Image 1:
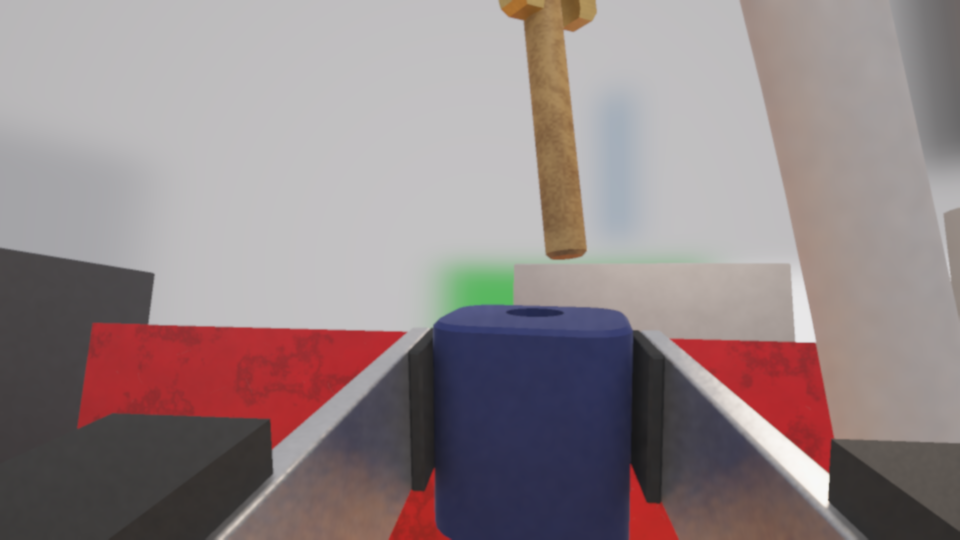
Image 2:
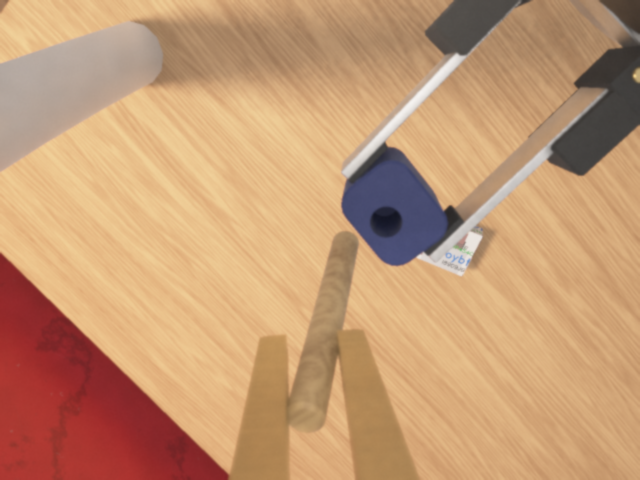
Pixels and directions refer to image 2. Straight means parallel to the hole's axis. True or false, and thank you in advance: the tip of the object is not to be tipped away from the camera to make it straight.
False

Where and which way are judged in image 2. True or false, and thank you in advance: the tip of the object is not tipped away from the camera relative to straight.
True

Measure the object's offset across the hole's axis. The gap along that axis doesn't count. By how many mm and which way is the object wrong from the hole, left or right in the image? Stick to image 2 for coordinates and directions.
13.1 mm left

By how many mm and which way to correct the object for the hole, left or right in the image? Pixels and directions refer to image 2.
13.1 mm right

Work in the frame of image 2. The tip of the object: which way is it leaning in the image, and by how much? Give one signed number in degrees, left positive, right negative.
-3.5°

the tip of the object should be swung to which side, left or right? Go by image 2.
left

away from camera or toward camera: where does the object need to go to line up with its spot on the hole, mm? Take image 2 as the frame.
toward camera, 4.4 mm

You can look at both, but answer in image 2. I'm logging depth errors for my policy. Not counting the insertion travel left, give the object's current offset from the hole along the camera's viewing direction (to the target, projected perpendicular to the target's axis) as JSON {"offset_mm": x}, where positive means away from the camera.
{"offset_mm": 4.4}

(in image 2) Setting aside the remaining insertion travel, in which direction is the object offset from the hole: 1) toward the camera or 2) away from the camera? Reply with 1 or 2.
2
